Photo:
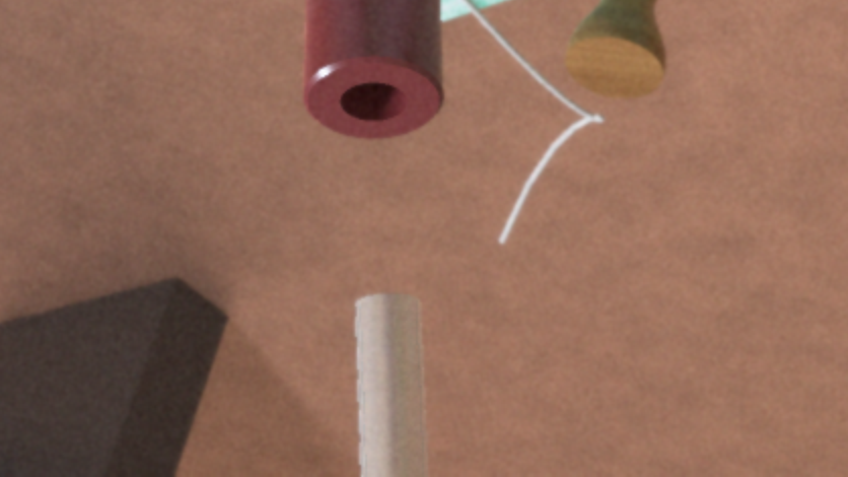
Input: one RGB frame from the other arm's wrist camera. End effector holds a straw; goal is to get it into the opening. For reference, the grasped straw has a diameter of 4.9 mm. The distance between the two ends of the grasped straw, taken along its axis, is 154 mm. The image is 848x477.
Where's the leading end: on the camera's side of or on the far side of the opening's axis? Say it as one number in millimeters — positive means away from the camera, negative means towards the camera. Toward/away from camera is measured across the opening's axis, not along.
-4

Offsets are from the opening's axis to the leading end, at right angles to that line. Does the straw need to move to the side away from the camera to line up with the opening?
Yes

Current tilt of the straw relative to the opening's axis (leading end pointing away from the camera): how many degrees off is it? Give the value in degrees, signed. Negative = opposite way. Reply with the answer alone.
-12

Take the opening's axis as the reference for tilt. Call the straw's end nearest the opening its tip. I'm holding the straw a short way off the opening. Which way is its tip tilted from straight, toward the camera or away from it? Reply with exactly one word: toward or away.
toward

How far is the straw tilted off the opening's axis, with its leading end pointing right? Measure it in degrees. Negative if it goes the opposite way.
-2

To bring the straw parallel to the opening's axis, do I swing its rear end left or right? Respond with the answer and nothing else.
left

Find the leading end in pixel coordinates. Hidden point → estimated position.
[387, 302]

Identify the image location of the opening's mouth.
[373, 102]

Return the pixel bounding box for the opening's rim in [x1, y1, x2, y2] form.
[340, 82, 406, 120]

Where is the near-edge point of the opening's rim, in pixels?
[373, 82]

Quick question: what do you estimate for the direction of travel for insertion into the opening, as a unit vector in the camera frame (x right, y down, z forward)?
[0.00, -0.78, 0.63]

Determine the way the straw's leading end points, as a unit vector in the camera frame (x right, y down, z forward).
[-0.03, -0.89, 0.45]

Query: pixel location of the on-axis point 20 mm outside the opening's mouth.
[373, 314]

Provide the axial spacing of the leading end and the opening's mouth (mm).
21

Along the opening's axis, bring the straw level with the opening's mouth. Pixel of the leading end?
[386, 76]

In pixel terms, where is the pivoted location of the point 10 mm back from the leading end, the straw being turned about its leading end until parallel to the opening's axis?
[388, 425]

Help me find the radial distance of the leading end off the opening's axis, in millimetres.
4
